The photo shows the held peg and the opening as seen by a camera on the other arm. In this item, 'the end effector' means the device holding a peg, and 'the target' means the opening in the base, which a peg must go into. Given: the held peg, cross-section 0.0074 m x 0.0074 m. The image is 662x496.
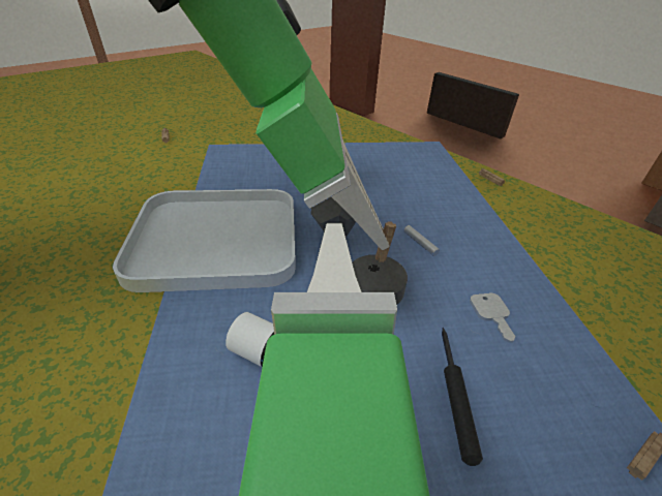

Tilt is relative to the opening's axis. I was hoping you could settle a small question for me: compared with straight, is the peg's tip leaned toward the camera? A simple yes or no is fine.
Yes

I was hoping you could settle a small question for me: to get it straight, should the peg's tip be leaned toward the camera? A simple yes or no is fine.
No

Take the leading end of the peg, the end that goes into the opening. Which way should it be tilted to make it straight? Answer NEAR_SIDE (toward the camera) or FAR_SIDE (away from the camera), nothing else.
FAR_SIDE

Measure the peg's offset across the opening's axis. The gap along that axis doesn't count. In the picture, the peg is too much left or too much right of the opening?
Too much right

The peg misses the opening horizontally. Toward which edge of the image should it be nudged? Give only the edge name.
left

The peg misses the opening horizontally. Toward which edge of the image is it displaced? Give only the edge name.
right

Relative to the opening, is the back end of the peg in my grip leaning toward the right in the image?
Yes

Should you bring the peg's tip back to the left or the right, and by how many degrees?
The right, 7°
